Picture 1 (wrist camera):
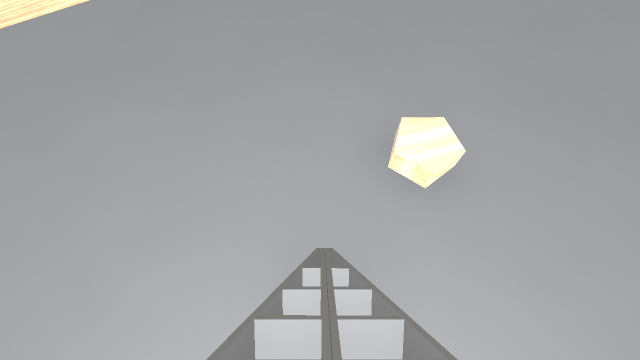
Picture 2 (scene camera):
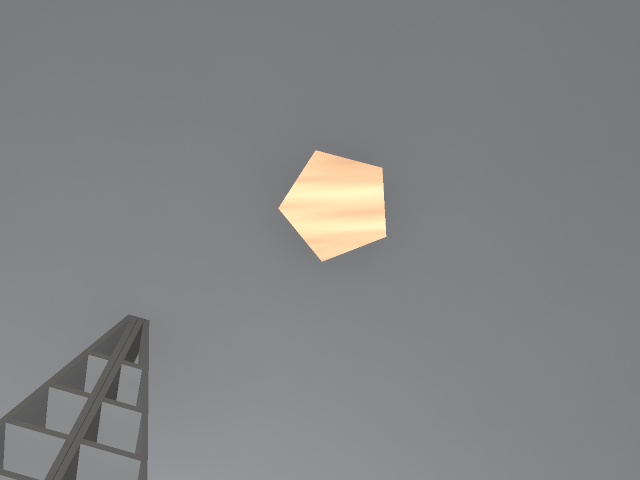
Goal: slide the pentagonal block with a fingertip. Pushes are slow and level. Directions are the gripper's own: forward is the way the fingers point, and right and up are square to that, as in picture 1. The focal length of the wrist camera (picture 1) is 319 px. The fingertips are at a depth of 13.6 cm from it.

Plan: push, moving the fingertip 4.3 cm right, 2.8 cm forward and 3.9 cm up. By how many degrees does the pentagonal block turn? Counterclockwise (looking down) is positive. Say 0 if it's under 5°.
0

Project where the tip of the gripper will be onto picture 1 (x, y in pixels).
(410, 166)

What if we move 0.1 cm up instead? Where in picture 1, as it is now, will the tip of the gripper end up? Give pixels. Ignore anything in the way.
(324, 260)
